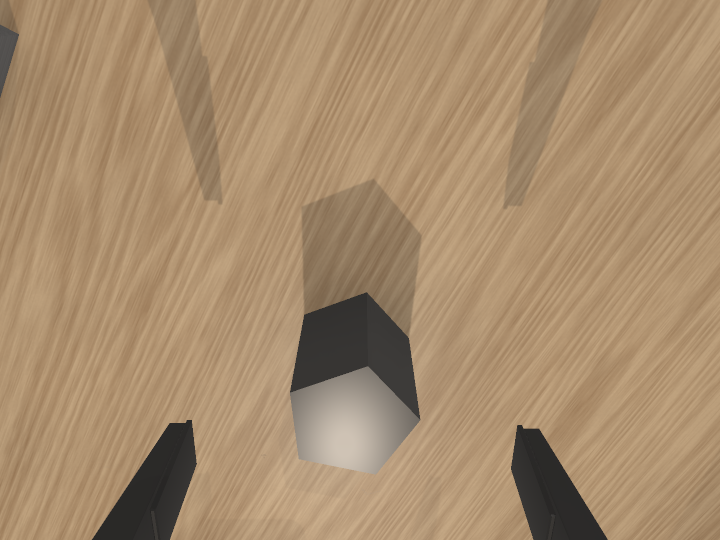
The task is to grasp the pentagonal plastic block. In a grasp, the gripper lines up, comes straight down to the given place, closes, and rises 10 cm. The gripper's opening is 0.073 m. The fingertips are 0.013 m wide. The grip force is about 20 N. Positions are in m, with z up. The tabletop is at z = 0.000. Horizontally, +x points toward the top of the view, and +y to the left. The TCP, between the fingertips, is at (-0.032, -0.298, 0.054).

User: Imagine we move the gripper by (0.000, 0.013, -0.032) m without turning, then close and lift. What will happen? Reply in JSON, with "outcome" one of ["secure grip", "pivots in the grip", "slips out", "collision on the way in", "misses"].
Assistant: {"outcome": "secure grip"}

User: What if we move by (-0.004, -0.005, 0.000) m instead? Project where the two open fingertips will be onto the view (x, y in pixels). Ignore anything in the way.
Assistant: (216, 454) and (532, 459)

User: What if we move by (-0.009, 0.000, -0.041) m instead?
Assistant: (232, 373) and (479, 377)

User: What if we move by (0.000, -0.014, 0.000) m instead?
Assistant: (254, 442) and (573, 446)
